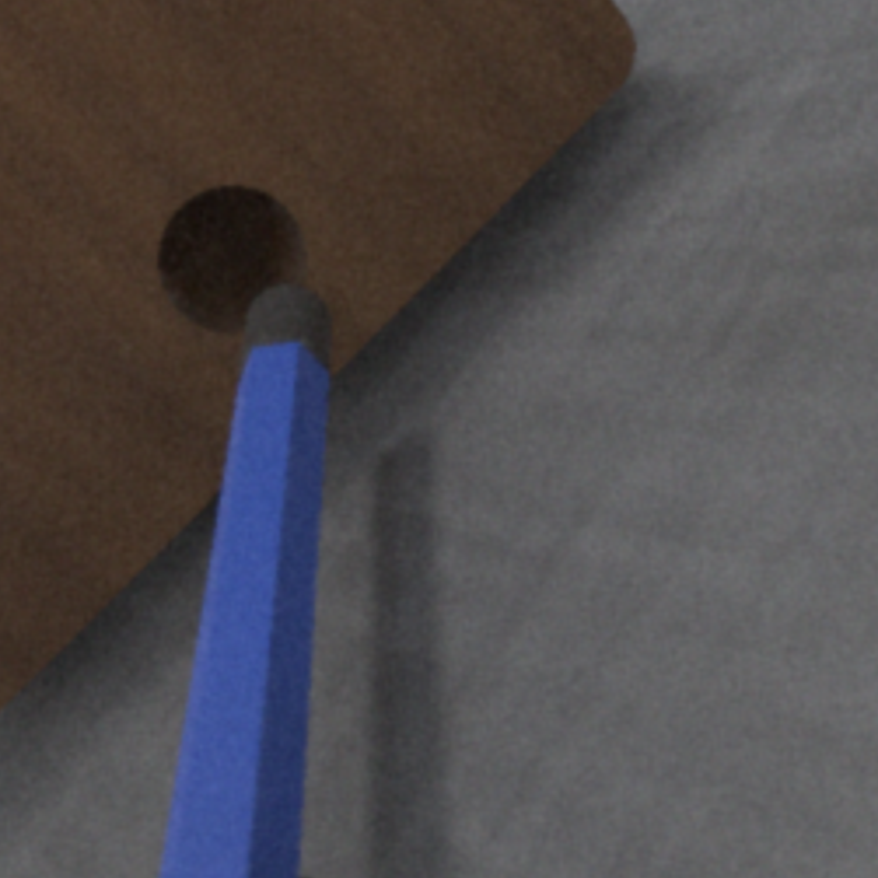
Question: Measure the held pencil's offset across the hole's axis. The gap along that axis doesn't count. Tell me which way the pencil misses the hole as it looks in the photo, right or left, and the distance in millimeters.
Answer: Right, 3 millimeters

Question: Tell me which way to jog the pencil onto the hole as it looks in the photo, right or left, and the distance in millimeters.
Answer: Left, 3 millimeters

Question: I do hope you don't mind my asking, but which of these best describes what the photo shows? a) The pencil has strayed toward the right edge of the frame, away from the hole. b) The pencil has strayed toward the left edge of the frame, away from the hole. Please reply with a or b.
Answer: a

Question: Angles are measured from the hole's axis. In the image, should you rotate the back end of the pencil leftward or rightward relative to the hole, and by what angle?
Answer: Rightward, 14.4°

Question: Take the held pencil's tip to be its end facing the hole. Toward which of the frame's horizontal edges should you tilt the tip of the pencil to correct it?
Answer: Toward the bottom edge

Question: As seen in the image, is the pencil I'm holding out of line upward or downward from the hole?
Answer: downward
